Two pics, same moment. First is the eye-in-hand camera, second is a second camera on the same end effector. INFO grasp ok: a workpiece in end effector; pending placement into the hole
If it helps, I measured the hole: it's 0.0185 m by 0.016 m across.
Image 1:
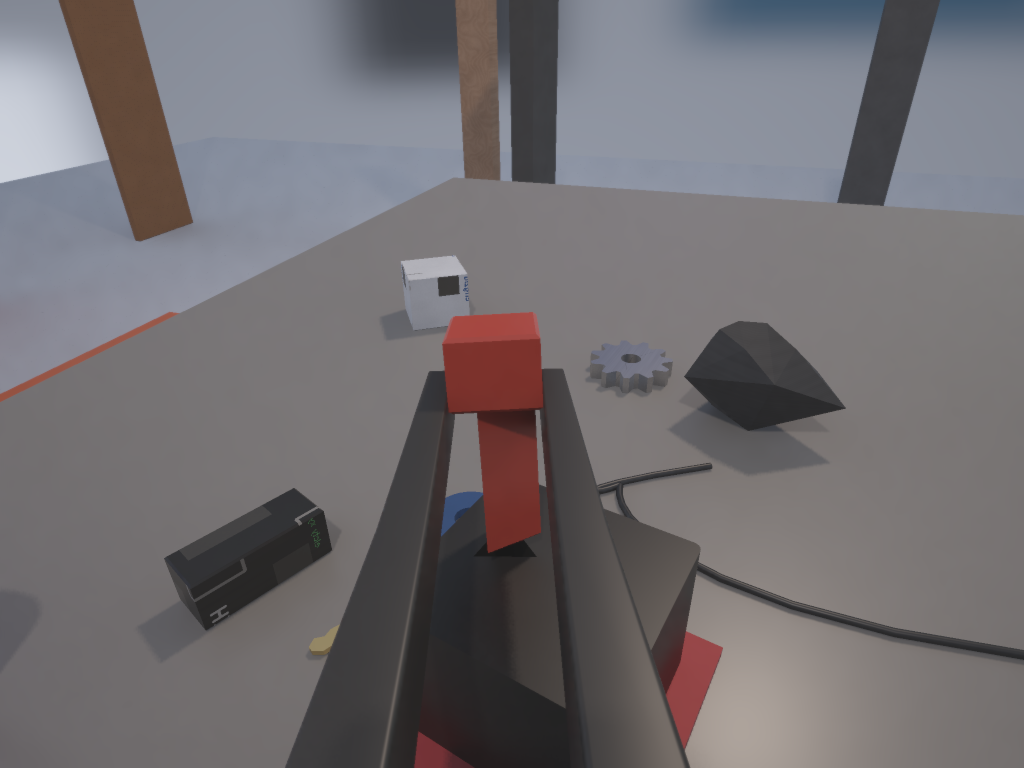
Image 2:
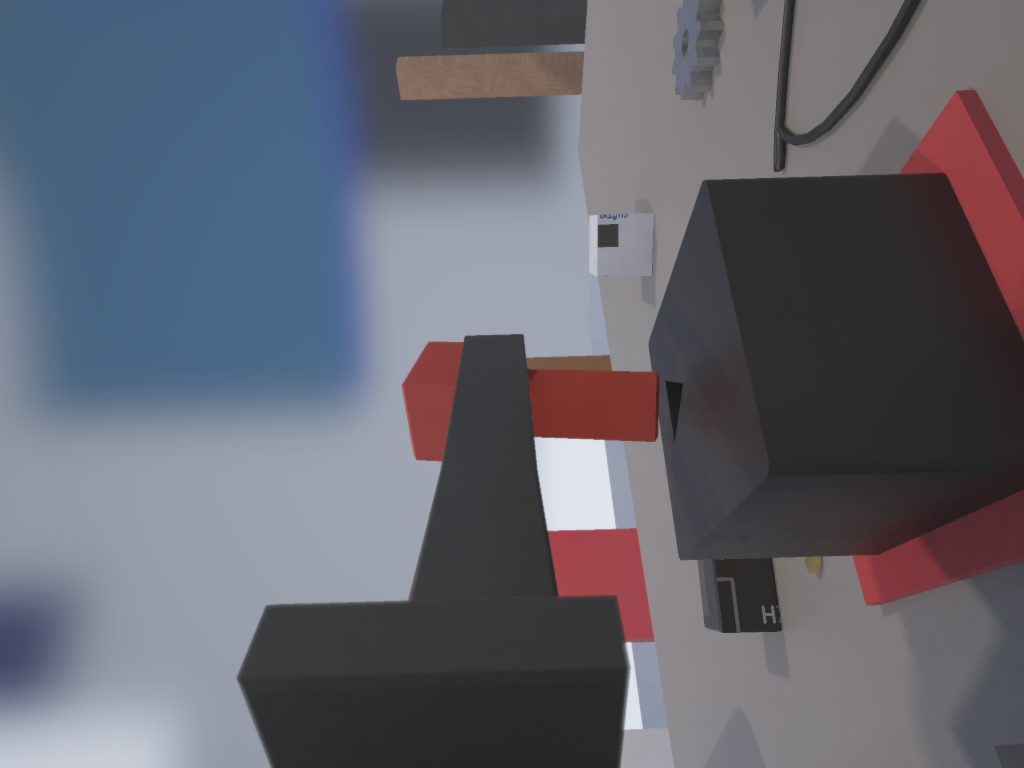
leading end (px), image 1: [506, 536]
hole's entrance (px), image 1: [506, 543]
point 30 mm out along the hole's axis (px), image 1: [503, 462]
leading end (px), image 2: [657, 406]
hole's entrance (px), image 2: [674, 402]
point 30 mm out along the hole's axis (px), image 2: [558, 405]
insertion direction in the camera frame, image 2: [1.00, -0.03, 0.00]
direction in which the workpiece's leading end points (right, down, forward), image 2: [0.99, 0.02, -0.17]
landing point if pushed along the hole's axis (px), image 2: [675, 405]
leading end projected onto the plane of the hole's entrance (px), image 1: [506, 548]
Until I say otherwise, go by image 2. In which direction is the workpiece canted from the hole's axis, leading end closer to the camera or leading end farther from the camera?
closer
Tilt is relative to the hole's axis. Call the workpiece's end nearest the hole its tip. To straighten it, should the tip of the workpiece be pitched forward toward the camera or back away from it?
The tip should be pitched back away from the camera.
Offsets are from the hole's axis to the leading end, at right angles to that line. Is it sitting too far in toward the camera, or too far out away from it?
Too far in toward the camera
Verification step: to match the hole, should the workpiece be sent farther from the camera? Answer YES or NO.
YES
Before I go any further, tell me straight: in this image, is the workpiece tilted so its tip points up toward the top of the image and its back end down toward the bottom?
No
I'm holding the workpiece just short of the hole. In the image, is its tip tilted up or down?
Down
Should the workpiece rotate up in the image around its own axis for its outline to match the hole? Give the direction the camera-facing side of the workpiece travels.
no
